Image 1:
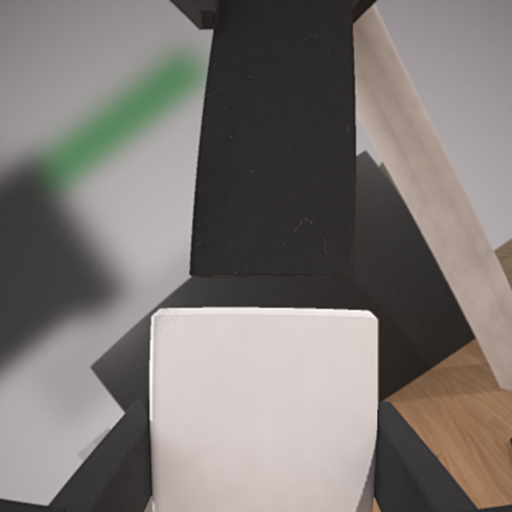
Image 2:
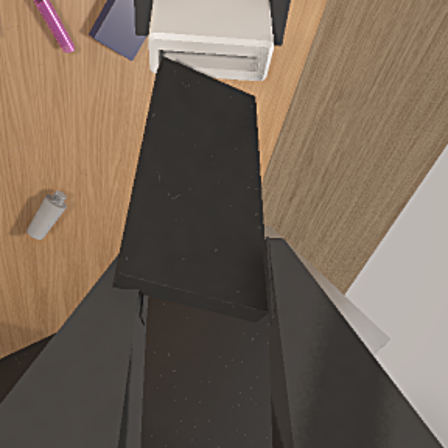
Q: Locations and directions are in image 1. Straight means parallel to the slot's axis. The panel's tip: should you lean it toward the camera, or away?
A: toward
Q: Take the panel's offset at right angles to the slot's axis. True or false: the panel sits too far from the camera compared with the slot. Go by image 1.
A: True
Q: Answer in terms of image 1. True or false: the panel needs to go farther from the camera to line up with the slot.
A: False
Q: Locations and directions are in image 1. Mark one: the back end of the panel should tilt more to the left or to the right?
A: left
